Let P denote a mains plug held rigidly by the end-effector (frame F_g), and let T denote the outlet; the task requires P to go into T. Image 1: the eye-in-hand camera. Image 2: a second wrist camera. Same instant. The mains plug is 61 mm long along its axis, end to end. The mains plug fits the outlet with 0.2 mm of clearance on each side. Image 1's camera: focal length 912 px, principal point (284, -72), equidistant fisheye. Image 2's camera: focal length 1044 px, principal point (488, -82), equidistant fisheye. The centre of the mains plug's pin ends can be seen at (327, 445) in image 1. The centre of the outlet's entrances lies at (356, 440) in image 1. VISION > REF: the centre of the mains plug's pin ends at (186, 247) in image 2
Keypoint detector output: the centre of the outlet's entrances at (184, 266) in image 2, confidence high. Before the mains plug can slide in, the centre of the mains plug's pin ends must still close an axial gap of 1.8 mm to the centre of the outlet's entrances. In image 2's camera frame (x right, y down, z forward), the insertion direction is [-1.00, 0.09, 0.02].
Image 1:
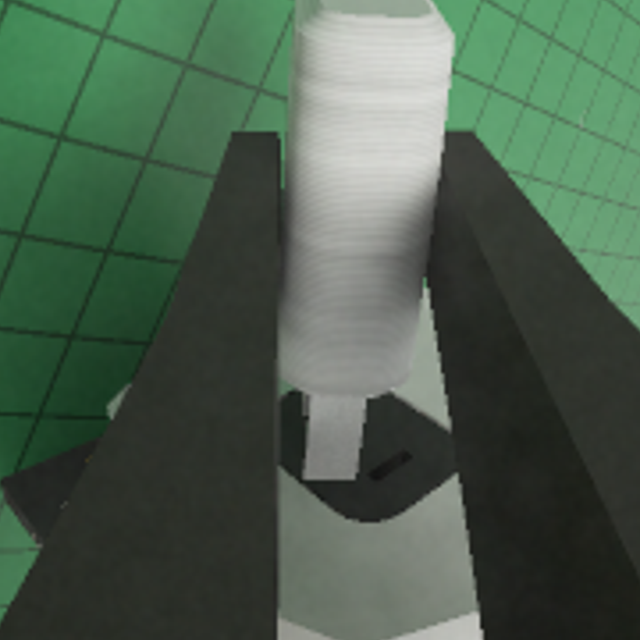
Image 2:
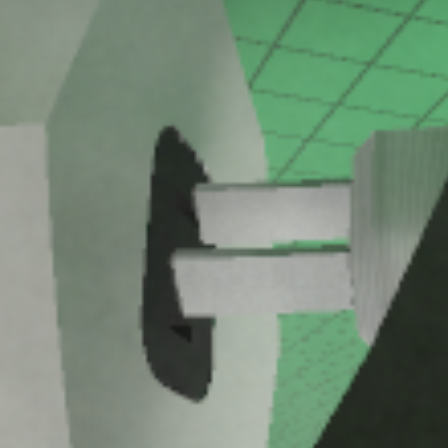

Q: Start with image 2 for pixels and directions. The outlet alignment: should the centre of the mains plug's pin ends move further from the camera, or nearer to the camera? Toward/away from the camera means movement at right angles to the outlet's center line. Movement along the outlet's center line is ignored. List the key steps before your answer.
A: Image 2: tip at (186, 247), outlet at (184, 266)
Image 1: tip at (327, 445), outlet at (356, 440)
Let g be the gap along the axis, d the offset away from image 2's camera, and s the offset downward in image 2
s ≈ -2.0 mm
In image 2 it looks 0.3 mm out along the axis: 0.94 g + 0.33 d = 0.3
In image 1 it looks -3.7 mm across the axis (right is positive): 0.44 d + 0.9 s = -3.7
Solving: g = 1.8 mm, d = -4.3 mm
So: further
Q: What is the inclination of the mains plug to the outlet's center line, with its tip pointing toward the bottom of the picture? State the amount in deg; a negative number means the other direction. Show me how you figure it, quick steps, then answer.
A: Tip at (186, 247)
20 mm back along its center line: (390, 238)
If it were straight, that would be at (388, 239)
The difference has a component of 0.6 px toward the top of the picture
At about 10.41 px/mm, that's 0.6 / 10.41 = 0.1 mm
Its tail end leans asin(0.1 / 20) = 0° that way
So: 0
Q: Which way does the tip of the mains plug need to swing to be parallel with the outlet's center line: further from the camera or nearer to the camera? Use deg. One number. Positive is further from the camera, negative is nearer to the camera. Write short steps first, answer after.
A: If it were straight, the mains plug would be seen about 71° from end-on
It's seen about 77° from end-on
Its tail end leans 77 - 71 = 6° further from the camera, so its tip points nearer to the camera
So: 6
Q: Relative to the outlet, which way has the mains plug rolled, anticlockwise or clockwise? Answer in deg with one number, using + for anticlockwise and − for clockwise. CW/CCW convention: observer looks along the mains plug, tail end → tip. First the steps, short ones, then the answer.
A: Across its tip, its midline runs from (181, 219) to (191, 273)
Matched to the outlet, that would run from (178, 236) to (193, 256)
So it's rolled about 40° clockwise
So: -40
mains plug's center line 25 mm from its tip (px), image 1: (343, 287)
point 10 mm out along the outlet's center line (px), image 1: (359, 387)
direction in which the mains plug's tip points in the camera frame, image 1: [-0.06, 0.99, 0.16]
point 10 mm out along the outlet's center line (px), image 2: (279, 264)
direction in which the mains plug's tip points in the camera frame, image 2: [-0.99, 0.06, -0.08]
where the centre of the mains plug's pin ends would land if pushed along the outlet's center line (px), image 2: (168, 247)
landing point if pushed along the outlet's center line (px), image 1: (326, 455)
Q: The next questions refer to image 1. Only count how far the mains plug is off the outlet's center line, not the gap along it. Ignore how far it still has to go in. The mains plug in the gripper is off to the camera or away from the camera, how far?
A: To the camera, 3.0 mm.
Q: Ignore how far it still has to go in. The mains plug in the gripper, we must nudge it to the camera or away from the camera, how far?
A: Away from the camera, 3.0 mm.
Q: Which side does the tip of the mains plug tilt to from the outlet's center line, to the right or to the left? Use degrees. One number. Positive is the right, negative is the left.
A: -3
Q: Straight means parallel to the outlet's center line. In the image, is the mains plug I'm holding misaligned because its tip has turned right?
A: No
